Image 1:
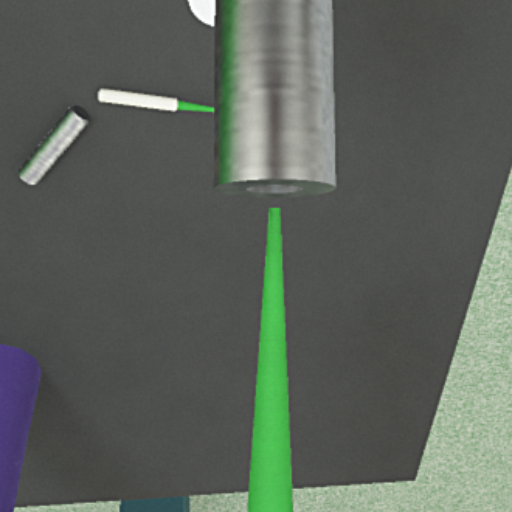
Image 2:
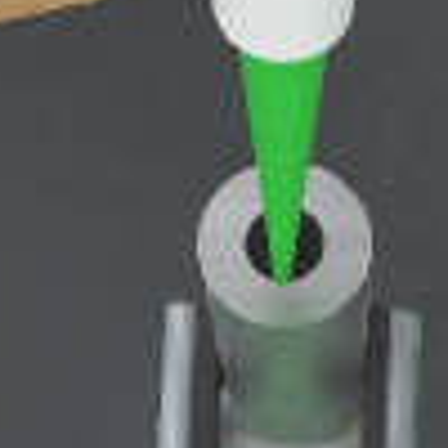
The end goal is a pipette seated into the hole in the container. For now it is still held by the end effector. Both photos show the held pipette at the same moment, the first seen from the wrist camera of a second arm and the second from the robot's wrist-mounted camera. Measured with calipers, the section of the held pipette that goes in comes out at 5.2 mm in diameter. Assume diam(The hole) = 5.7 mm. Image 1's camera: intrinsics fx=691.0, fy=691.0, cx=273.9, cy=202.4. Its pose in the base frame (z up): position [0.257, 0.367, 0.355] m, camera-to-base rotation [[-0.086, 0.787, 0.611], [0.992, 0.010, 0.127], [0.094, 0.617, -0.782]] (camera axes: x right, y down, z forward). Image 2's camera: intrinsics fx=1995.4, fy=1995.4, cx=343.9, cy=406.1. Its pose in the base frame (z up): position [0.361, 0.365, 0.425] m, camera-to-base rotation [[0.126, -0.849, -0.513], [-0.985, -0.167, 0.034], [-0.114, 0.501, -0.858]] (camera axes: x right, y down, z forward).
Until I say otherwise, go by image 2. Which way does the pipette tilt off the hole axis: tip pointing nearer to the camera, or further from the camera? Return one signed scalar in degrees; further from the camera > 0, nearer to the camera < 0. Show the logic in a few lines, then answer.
If it were straight, the pipette would be seen about 17° from end-on
It's seen about 23° from end-on
Its back end leans 23 - 17 = 6° further from the camera, so its tip points nearer to the camera
Final answer: -6
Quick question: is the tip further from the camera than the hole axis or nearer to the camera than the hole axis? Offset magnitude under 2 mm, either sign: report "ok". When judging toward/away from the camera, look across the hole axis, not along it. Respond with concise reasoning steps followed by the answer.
Image 2: tip at (282, 278), hole at (284, 243)
Image 1: tip at (274, 208), hole at (274, 189)
Let g be the gap along the axis, d the offset away from image 2's camera, and s the offset to the right in image 2
s ≈ -0.4 mm
In image 2 it looks -2.4 mm out along the axis: 0.31 g + 0.95 d = -2.4
In image 1 it looks 1.8 mm out along the axis: 0.99 g + 0.15 d + 0.02 s = 1.8
Solving: g = 2.3 mm, d = -3.3 mm
Final answer: nearer
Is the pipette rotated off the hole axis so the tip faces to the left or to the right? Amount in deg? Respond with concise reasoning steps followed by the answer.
Tip at (282, 278)
30 mm back along its center line: (283, 66)
If it were straight, that would be at (268, 113)
The difference has a component of 17.9 px to the right
At about 18.43 px/mm, that's 17.9 / 18.43 = 1.0 mm
Its back end leans asin(1.0 / 30) = 2° that way, so its tip points to the left
Final answer: 2° left
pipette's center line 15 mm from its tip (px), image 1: (272, 366)
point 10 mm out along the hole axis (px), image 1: (275, 289)
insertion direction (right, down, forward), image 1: [-0.01, -0.99, 0.13]
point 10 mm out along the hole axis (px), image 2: (281, 195)
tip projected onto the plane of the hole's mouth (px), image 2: (283, 288)
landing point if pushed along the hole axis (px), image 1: (274, 183)
